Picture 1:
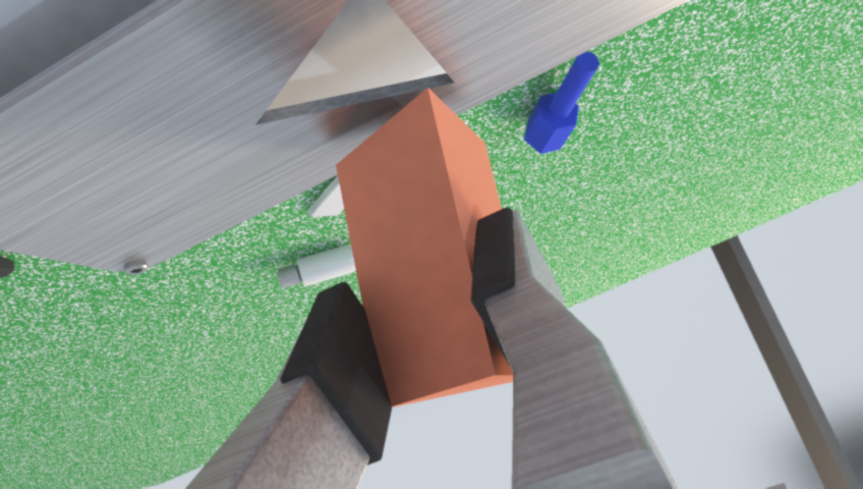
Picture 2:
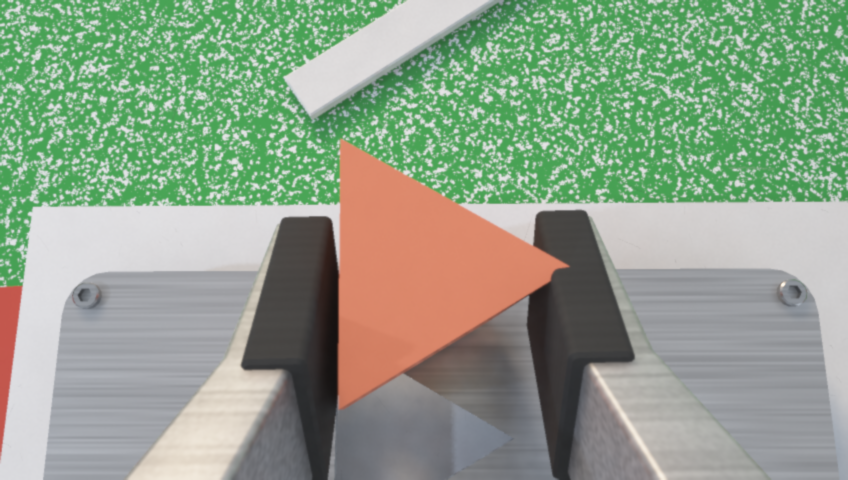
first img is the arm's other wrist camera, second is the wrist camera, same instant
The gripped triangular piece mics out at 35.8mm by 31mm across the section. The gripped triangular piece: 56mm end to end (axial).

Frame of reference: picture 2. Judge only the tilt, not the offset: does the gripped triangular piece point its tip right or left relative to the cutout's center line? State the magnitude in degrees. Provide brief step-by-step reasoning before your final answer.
Tip at (394, 319)
50 mm back along its center line: (414, 276)
If it were straight, that would be at (372, 279)
The difference has a component of 41.8 px right
At about 7.18 px/mm, that's 41.8 / 7.18 = 5.8 mm
Its rear end leans asin(5.8 / 50) = 7° that way, so its tip points left
Final answer: left, 7 deg

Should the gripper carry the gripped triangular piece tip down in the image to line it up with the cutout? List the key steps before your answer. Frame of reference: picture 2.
Tip at (394, 319), cutout at (394, 438)
Gap along the axis ≈ 5.6 mm
Pushed straight in, it lands at (396, 322)
Its miss has a component of 116.0 px up in the image
Scale that way ≈ 4.81 px/mm
Offset = 116.0 / 4.81 = 24.1 mm
Final answer: yes

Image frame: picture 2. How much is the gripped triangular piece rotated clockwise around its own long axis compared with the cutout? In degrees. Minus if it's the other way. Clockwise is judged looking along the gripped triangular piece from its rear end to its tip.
-1
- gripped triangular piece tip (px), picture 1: (416, 134)
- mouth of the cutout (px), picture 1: (360, 68)
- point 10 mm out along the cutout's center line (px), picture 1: (375, 112)
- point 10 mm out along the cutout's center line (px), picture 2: (391, 441)
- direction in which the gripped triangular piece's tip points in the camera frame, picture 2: [-0.10, 0.23, 0.97]
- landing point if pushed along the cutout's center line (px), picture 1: (408, 112)

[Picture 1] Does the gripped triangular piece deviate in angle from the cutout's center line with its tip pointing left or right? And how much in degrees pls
right, 6 deg

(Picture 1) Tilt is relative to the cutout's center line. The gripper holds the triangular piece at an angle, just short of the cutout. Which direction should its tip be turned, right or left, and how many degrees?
Left, 6 degrees

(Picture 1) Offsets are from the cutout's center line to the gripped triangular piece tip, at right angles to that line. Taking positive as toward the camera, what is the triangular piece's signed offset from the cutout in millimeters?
-23.2 mm
